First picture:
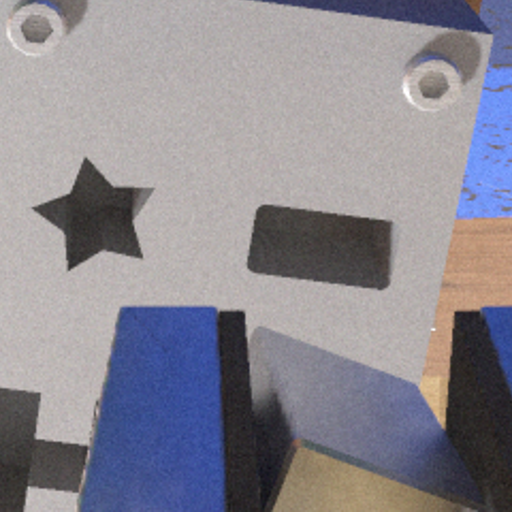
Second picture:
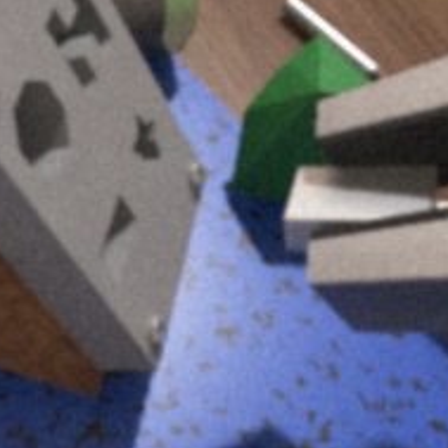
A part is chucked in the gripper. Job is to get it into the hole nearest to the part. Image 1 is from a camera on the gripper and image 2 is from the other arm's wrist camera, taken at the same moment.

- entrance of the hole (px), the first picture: (323, 247)
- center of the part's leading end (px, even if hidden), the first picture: (322, 393)
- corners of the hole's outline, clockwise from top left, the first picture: (257, 203), (402, 222), (388, 291), (245, 271)
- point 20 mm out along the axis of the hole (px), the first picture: (353, 354)
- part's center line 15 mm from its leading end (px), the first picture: (360, 484)
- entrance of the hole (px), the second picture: (118, 238)
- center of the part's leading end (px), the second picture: (292, 207)
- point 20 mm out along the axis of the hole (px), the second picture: (224, 227)
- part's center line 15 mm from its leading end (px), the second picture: (393, 209)
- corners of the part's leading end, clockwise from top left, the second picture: (298, 168), (300, 198), (286, 248), (283, 218)
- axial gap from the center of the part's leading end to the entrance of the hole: 30.1 mm
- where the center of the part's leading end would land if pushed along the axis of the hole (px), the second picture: (129, 225)
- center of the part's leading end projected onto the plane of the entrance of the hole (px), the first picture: (283, 223)
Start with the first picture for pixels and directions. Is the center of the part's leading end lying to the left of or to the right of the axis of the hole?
left
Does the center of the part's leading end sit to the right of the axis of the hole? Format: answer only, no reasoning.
no
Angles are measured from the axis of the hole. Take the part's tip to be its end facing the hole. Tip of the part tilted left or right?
Left
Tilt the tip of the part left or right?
Right
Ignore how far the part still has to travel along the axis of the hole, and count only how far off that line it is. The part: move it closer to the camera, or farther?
Farther
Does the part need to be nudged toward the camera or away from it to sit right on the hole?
Away from it
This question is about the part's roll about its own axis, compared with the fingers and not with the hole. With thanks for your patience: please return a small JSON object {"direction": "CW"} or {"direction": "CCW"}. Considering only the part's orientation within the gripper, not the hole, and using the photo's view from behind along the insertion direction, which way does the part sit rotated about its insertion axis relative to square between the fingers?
{"direction": "CW"}
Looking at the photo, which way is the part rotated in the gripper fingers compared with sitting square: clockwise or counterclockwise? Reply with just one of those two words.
clockwise
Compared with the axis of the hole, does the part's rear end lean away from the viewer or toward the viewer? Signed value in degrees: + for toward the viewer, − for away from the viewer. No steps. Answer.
9
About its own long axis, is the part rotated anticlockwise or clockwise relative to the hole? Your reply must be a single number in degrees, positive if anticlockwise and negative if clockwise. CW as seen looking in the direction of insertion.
-13
